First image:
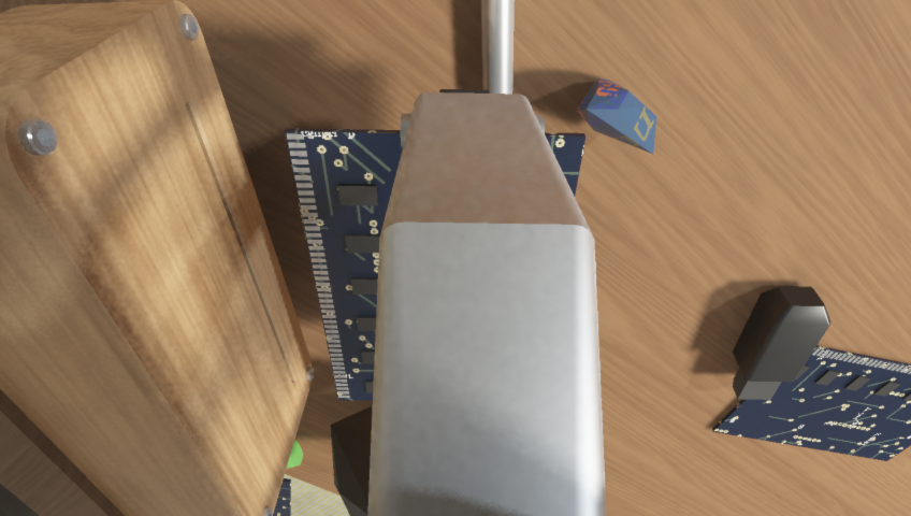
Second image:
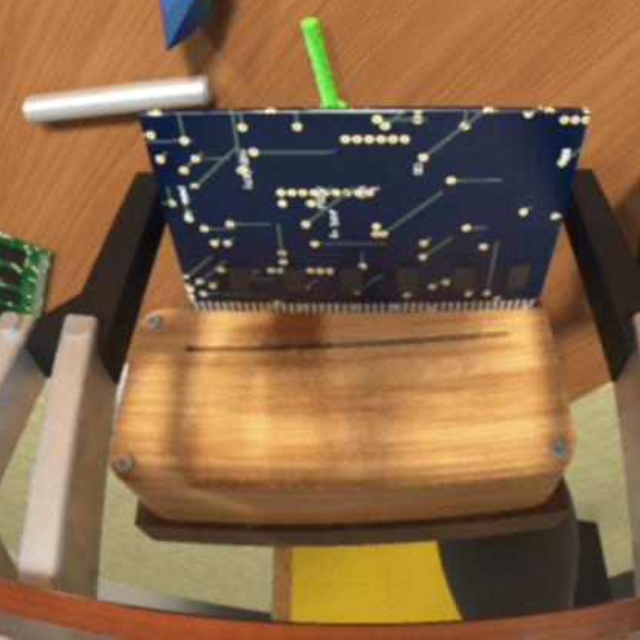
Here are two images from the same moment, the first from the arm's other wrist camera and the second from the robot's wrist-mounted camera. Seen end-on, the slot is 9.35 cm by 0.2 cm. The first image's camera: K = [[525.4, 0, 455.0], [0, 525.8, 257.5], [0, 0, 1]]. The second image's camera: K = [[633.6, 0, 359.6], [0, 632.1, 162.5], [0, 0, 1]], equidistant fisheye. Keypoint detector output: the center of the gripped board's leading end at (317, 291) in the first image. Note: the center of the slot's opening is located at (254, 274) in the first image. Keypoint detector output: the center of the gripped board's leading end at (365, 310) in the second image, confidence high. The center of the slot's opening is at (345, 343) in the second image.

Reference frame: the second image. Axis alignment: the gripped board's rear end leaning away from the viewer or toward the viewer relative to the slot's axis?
Away
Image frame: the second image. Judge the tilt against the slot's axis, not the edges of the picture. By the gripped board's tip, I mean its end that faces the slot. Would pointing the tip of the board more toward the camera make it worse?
Yes
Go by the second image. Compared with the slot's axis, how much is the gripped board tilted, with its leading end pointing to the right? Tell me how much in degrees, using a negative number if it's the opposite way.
-3.3
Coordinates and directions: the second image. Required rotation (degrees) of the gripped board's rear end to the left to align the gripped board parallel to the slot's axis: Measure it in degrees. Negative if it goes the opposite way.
3.3
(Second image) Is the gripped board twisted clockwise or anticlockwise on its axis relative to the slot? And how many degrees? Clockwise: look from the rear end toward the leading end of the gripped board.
Clockwise, 1.4 degrees
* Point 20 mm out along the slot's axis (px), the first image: (329, 273)
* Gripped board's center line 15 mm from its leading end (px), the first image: (373, 292)
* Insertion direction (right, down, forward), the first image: [-1.00, 0.01, 0.05]
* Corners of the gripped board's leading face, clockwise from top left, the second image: (202, 306), (527, 304), (528, 308), (201, 310)
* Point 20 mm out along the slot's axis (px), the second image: (339, 301)
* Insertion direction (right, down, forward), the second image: [0.06, 0.76, 0.65]
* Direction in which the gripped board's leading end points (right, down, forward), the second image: [0.01, 0.78, 0.62]
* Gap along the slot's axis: 15.4 mm
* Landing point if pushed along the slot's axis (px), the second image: (368, 342)
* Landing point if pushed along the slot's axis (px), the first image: (261, 291)
